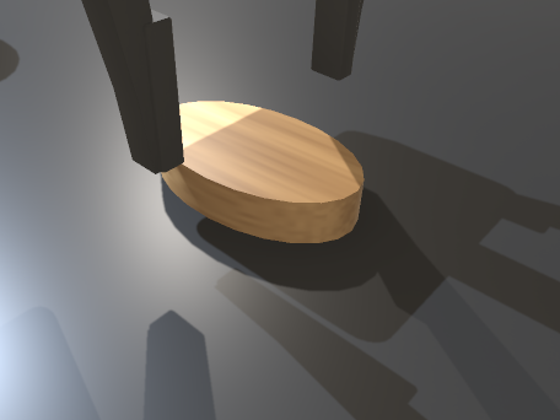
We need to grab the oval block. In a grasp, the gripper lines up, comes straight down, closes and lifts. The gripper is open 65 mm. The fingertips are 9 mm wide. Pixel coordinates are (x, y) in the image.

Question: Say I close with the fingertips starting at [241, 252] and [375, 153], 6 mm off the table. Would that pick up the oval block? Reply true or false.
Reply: true
